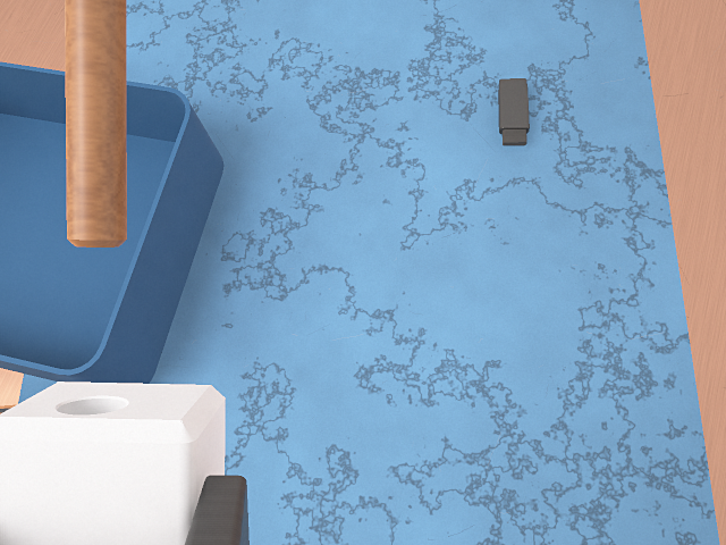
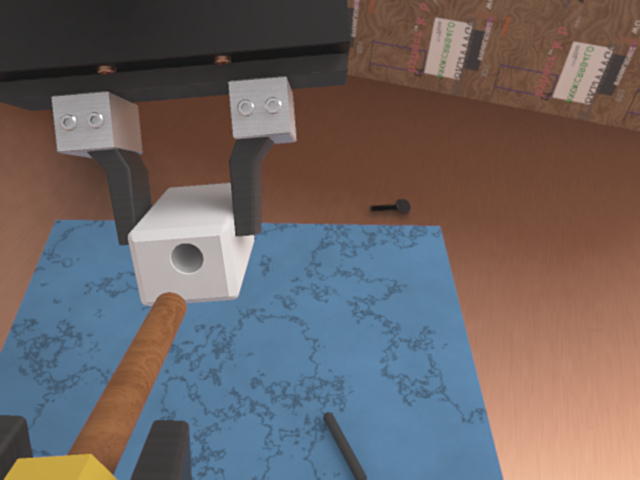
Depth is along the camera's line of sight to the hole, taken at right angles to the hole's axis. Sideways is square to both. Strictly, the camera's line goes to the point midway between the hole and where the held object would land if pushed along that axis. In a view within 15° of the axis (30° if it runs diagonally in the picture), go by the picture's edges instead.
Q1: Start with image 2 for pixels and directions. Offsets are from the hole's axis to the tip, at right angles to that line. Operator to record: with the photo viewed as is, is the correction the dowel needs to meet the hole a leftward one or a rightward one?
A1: Leftward
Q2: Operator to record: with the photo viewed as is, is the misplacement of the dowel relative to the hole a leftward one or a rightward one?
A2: Rightward
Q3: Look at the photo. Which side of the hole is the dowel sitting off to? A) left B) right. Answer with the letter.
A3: B
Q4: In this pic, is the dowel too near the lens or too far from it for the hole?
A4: Too far
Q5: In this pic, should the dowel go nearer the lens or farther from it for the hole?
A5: Nearer
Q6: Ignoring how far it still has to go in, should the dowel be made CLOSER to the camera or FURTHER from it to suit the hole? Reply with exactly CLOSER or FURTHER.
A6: CLOSER
